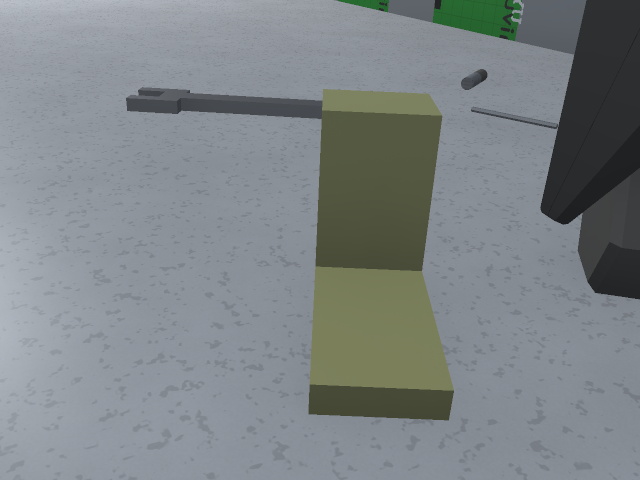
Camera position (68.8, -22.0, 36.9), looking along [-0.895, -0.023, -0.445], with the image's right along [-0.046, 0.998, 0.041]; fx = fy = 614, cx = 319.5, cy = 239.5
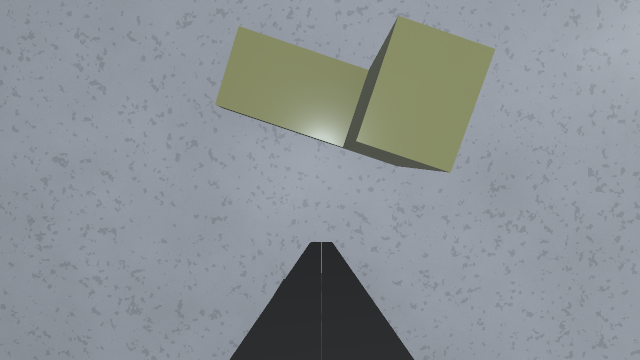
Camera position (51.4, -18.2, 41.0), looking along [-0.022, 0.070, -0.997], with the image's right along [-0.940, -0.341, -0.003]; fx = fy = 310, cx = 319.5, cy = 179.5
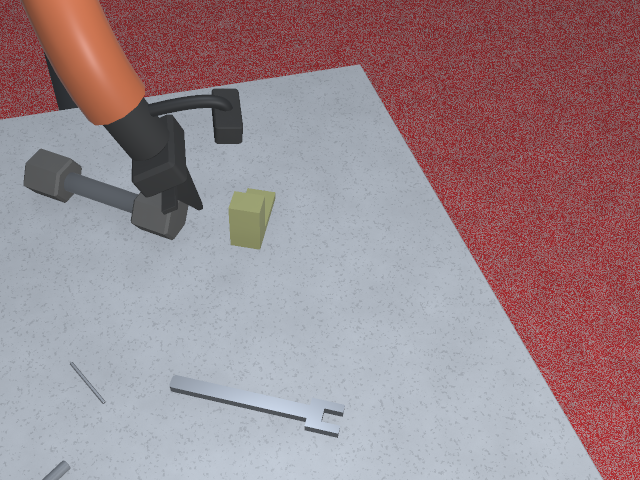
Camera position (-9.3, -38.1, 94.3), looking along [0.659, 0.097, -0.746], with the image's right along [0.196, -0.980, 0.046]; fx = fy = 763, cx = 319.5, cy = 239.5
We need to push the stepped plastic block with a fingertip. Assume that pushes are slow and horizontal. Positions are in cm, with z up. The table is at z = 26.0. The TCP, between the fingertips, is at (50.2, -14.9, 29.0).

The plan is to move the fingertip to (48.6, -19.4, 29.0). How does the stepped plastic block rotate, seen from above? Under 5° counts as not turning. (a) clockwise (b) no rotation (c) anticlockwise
c

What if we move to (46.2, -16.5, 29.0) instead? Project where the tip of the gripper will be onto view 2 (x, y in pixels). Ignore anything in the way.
(430, 244)

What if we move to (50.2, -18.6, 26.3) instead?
(347, 158)

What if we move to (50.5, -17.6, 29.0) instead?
(338, 180)

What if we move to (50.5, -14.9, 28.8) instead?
(314, 242)

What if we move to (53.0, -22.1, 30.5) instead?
(315, 30)

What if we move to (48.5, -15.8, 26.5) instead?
(360, 227)

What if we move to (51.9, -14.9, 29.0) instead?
(281, 231)
